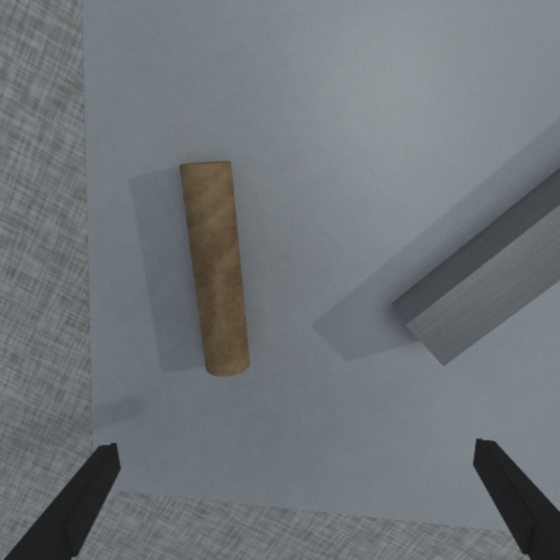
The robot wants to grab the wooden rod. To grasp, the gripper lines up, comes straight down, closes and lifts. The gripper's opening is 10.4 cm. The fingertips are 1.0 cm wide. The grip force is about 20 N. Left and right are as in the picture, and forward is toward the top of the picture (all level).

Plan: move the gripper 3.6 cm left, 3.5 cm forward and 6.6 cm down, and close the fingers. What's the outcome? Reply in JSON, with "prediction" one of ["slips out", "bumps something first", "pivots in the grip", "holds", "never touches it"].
{"prediction": "slips out"}

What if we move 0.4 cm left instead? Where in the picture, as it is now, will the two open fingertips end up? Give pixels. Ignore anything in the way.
[106, 455] and [461, 451]

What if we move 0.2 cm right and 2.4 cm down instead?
[151, 406] and [451, 402]

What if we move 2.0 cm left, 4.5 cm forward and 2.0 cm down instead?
[63, 289] and [402, 282]

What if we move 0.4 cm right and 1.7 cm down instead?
[149, 420] and [464, 415]

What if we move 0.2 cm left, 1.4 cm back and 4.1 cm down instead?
[156, 413] and [422, 409]

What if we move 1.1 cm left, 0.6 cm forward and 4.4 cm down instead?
[130, 364] and [399, 359]

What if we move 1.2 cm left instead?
[78, 454] and [431, 450]
